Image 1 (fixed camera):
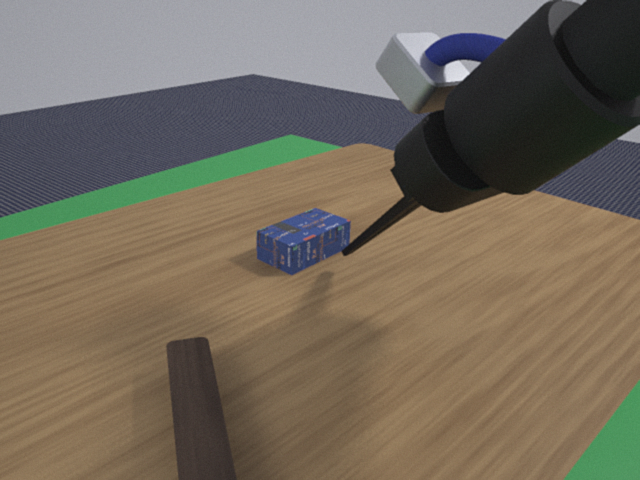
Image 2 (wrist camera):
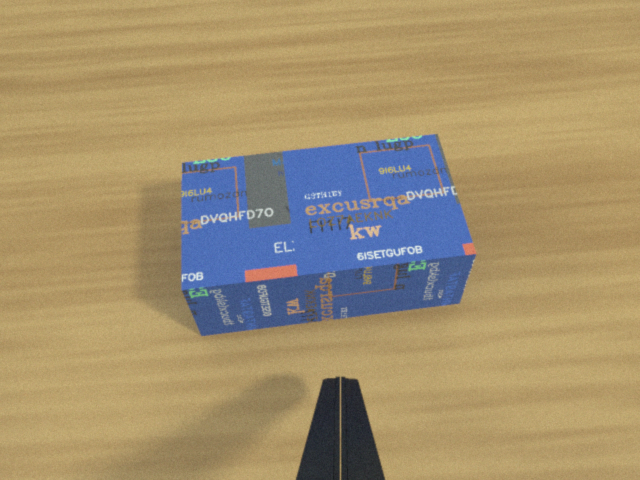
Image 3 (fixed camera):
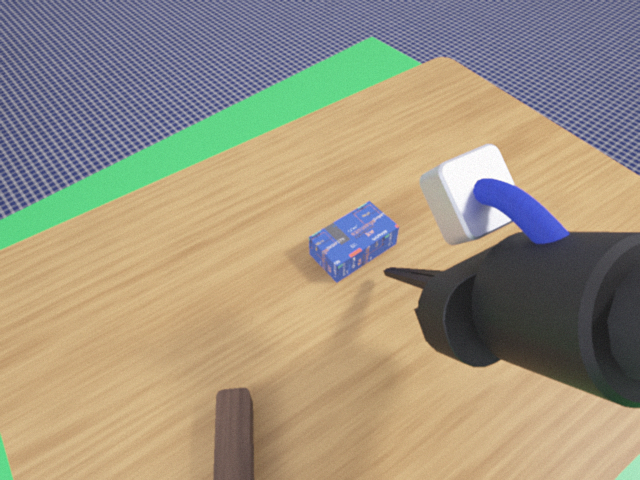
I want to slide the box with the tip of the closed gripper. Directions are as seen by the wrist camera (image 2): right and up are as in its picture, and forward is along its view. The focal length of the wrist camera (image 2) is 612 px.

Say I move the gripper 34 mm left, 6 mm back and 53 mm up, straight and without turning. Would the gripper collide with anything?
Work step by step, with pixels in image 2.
Path of the gripper's tip: [340, 386] to [173, 136]
Height above the table: 16 mm to 51 mm
Nothing is in the way.
Answer: No
